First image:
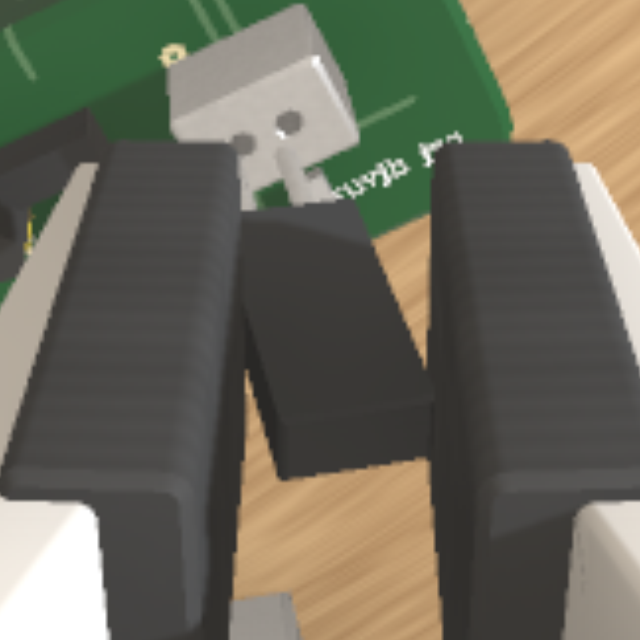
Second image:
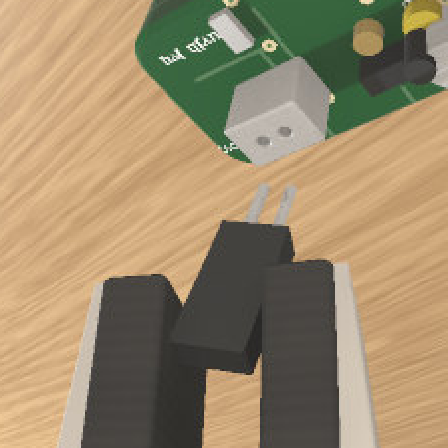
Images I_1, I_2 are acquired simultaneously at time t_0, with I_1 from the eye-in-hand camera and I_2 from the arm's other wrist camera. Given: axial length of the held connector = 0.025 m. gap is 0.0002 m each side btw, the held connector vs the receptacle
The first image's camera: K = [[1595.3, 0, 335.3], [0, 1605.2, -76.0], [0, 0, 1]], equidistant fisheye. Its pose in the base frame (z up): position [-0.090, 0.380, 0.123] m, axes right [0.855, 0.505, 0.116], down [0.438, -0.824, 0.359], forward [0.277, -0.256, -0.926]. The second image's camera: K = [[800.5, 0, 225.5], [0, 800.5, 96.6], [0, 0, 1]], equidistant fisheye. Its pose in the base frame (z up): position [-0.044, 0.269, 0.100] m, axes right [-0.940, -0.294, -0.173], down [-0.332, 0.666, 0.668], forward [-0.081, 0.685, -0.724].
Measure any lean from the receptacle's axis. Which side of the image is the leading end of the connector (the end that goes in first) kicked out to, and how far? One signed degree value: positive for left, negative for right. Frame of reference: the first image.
6°

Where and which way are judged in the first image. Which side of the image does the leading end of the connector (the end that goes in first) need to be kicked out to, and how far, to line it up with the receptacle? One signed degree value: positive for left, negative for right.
-6°

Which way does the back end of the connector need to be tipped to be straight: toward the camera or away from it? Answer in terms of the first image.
The back end needs to be tipped toward the camera.

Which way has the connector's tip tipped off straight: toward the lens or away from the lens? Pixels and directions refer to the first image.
Toward the lens, by 6°.

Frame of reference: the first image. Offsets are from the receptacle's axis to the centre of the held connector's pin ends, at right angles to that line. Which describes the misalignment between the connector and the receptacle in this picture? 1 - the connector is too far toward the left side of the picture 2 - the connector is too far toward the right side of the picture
1

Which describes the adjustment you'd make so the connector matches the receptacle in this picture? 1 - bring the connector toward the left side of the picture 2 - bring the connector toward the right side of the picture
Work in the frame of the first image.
2

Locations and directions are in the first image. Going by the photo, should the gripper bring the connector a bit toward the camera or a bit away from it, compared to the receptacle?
A bit away from the camera, 2.2 mm.

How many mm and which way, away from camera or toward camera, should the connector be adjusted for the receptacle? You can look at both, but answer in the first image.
2.2 mm away from the camera.

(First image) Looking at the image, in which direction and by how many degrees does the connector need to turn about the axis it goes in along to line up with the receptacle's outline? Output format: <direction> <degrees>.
counterclockwise 25

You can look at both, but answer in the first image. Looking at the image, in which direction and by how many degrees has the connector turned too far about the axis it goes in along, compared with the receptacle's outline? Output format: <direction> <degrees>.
clockwise 25

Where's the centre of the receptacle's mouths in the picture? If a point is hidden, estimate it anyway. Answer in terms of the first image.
[266, 135]

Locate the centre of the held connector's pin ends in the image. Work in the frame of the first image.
[258, 157]

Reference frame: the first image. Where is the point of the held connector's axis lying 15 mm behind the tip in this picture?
[311, 311]

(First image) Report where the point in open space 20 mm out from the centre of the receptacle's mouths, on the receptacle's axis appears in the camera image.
[294, 307]

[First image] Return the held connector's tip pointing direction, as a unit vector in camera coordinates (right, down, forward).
[-0.24, -0.44, 0.87]

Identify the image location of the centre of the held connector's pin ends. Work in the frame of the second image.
[278, 188]

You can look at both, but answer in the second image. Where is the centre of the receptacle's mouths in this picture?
[273, 137]

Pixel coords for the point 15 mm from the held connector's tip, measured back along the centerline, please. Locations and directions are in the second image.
[241, 281]

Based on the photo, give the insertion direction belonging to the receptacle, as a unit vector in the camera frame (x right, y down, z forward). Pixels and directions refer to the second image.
[0.17, -0.67, 0.72]

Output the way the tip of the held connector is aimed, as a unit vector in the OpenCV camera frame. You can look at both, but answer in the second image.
[0.31, -0.59, 0.74]

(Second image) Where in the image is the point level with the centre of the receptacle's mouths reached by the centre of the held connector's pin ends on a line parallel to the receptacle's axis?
[284, 149]

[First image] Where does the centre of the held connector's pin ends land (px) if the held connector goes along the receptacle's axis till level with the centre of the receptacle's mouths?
[250, 108]

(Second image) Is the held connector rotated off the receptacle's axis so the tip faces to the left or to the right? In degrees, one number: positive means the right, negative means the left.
8

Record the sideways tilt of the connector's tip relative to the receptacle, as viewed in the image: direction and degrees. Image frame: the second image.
Right, 8°
